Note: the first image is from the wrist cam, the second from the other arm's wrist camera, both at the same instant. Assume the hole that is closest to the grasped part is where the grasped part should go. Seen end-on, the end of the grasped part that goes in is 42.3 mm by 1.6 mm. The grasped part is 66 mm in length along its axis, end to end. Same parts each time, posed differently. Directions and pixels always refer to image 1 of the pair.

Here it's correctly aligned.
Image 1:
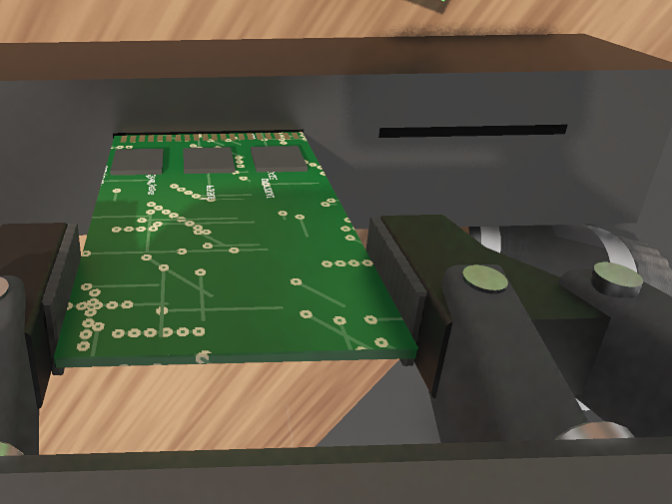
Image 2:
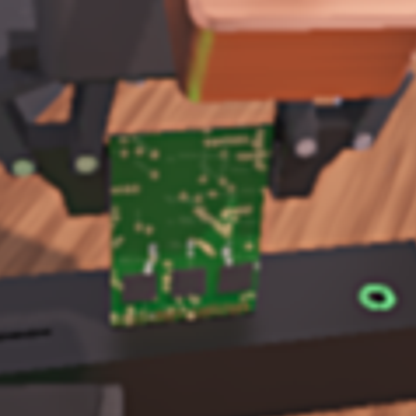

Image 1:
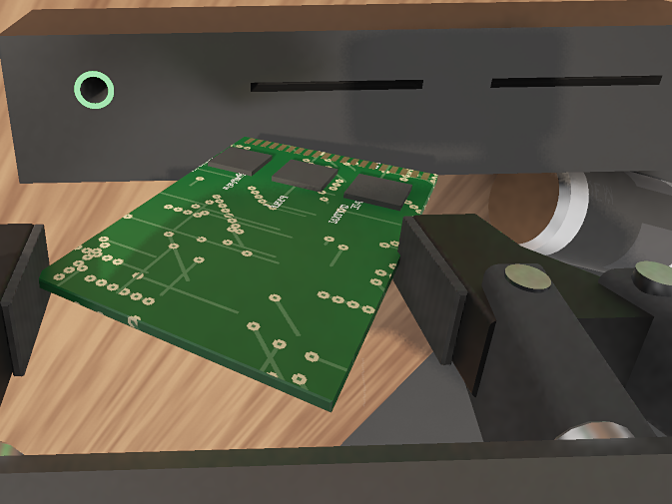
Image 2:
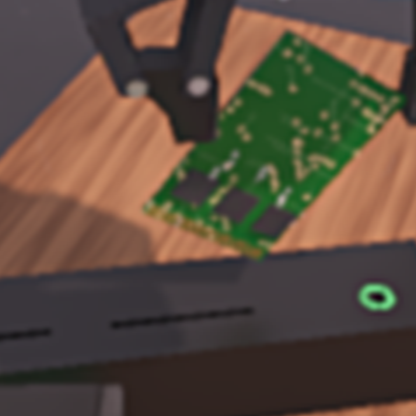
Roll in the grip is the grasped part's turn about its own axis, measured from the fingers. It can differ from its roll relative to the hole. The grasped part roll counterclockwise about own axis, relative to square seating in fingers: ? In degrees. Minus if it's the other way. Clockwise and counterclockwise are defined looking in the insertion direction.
-1

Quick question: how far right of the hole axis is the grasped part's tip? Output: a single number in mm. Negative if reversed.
-6.2

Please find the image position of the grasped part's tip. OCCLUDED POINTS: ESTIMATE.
(333, 157)

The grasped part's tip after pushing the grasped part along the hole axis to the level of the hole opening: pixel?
(309, 117)

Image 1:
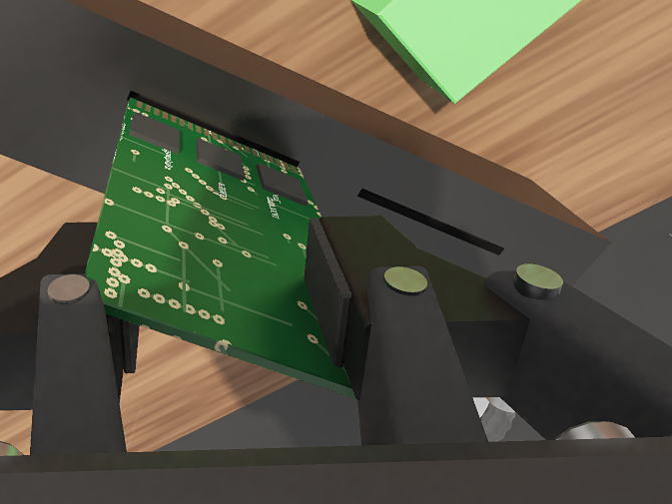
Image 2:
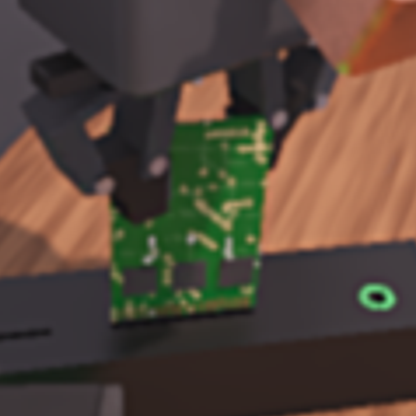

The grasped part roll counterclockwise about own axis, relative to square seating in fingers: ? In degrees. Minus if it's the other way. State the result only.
-25

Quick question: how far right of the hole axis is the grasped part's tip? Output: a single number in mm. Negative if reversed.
-0.1

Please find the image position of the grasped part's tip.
(216, 136)

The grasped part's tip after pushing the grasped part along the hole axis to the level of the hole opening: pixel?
(215, 132)

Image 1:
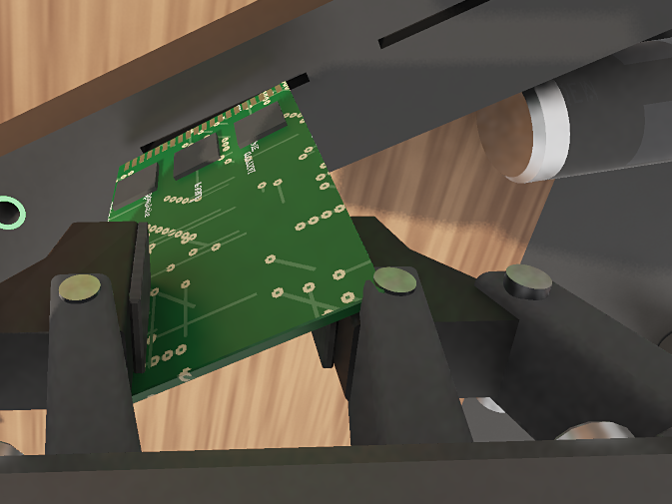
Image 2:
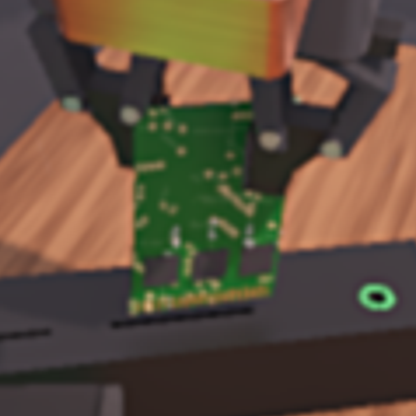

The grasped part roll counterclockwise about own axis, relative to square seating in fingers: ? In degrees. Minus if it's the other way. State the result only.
29

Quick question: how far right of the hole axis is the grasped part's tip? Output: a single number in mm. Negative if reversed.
-5.4

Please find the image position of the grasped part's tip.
(201, 127)

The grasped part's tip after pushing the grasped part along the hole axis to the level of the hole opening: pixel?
(199, 115)

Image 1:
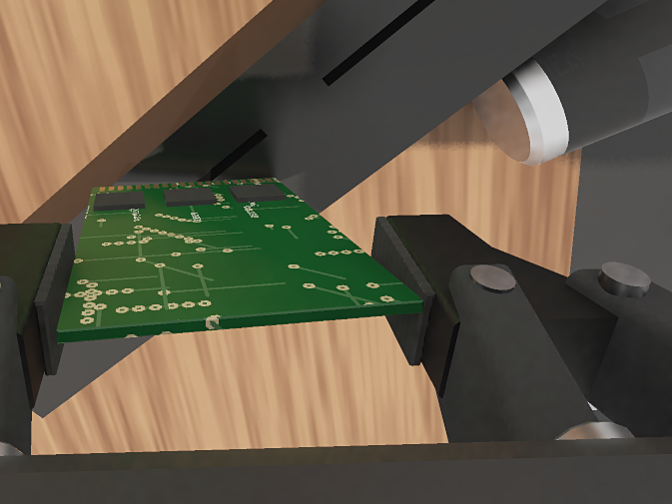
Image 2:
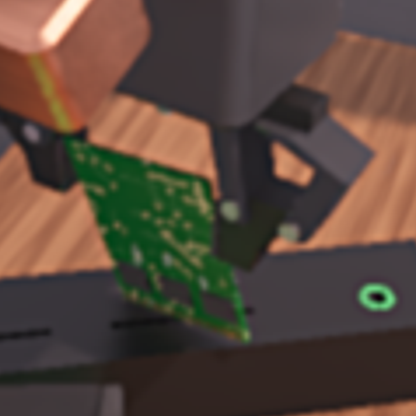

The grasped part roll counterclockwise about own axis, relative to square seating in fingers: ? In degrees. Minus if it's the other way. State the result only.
1

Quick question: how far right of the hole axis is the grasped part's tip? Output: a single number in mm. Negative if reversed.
-2.0

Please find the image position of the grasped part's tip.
(185, 185)

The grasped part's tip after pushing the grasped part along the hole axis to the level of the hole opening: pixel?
(185, 180)

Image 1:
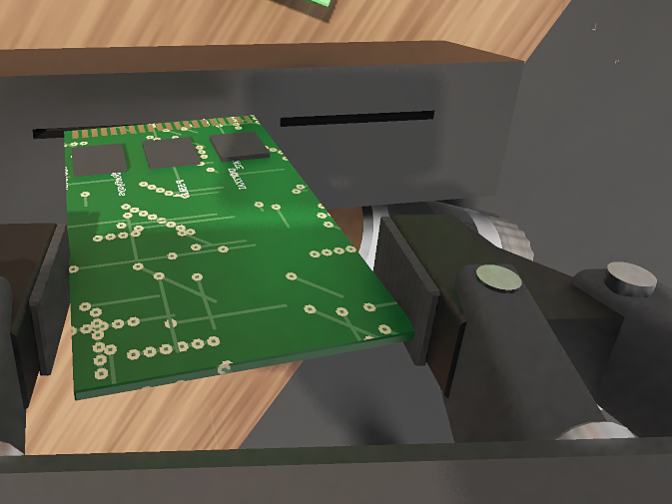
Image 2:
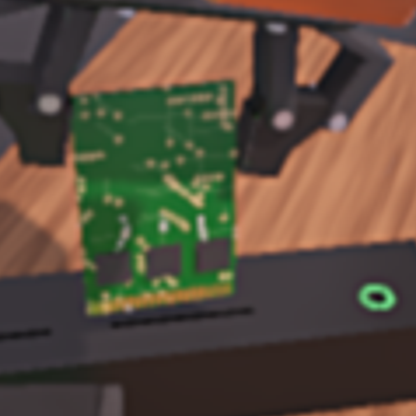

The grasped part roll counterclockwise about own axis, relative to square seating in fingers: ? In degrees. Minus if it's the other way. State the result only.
-1

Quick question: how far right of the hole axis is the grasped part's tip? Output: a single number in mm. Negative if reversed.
8.1

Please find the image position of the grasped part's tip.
(161, 125)

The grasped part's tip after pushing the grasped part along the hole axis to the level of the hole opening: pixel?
(155, 112)
